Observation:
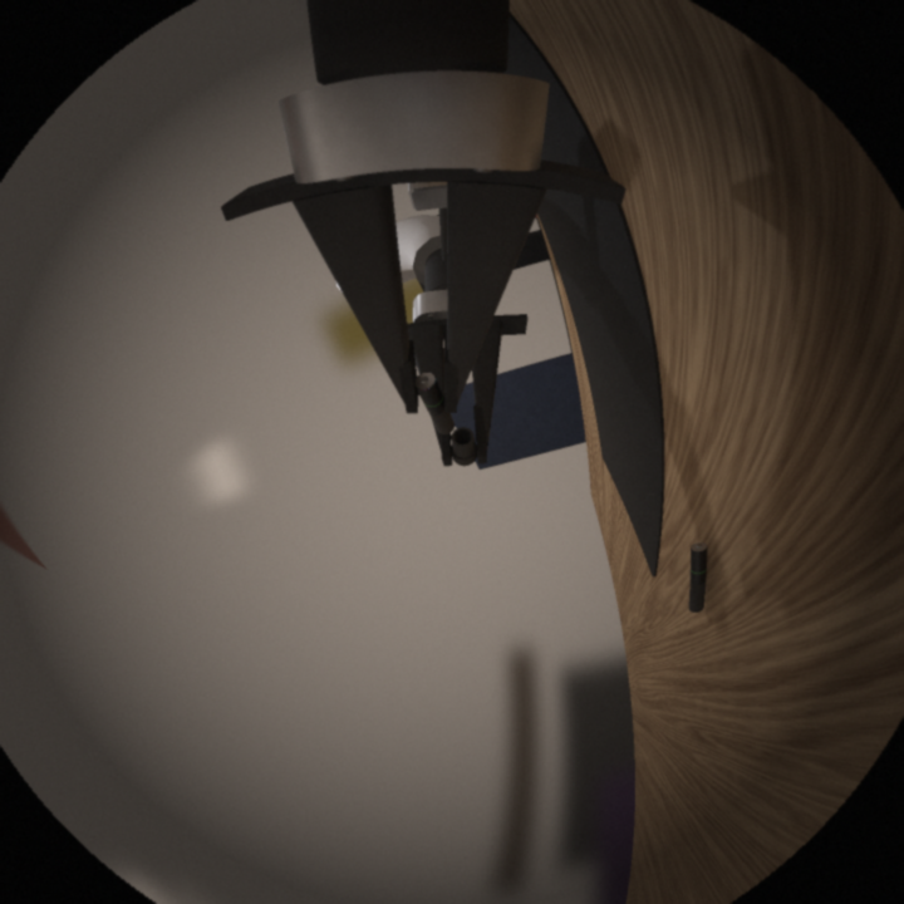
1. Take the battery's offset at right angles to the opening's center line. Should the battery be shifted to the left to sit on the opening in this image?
No
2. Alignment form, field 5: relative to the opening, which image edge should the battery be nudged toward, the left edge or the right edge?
Right edge
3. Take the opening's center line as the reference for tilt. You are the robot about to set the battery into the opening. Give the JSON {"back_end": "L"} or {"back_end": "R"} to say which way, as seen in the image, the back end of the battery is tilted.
{"back_end": "L"}
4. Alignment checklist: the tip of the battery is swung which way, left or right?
right
